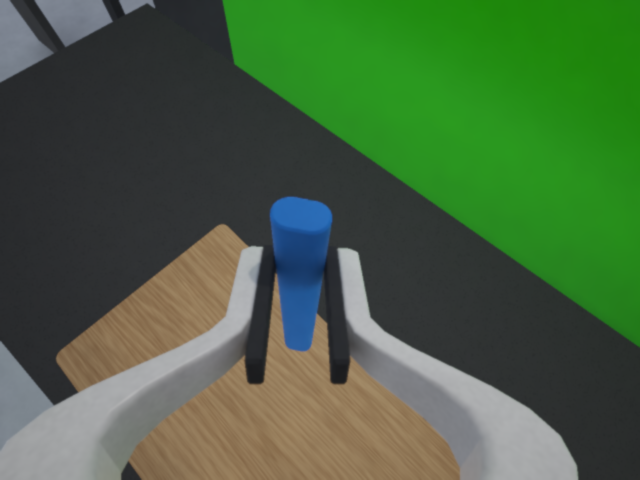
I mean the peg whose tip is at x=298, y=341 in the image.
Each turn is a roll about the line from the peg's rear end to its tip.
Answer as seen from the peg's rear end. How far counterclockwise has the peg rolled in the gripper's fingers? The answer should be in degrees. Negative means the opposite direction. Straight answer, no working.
-11
